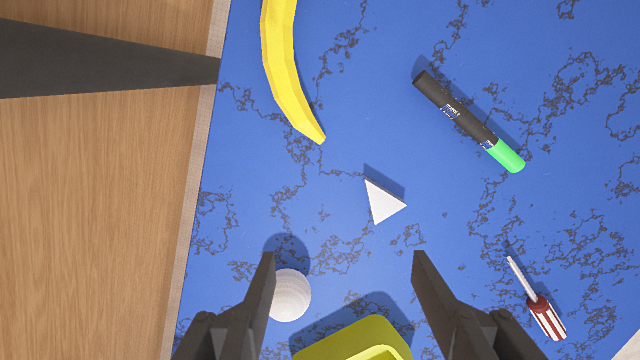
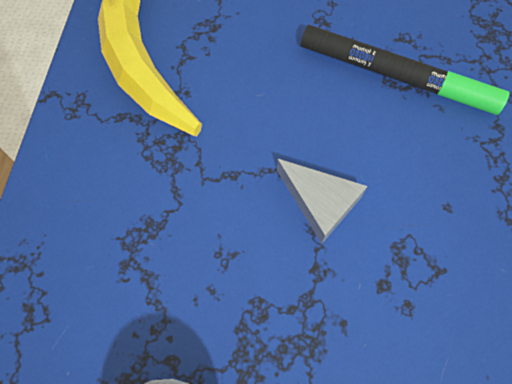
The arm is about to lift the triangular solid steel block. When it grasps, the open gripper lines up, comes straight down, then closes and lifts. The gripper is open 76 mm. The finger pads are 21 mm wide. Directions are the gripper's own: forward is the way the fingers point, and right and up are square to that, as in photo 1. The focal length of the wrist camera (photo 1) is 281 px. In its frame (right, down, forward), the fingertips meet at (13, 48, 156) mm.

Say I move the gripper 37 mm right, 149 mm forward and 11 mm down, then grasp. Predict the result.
It's held firmly, and lifts cleanly.

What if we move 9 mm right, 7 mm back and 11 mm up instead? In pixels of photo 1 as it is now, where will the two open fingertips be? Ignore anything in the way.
(289, 257) and (435, 256)

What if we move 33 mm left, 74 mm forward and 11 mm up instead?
(247, 196) and (343, 195)

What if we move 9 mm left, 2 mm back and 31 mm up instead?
(253, 220) and (401, 218)

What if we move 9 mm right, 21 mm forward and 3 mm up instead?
(294, 241) and (417, 240)

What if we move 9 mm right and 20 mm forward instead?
(294, 246) and (416, 245)

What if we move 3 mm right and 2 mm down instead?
(280, 270) and (417, 268)

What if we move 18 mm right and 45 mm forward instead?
(311, 226) and (419, 225)

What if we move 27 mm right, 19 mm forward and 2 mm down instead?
(324, 250) and (447, 249)
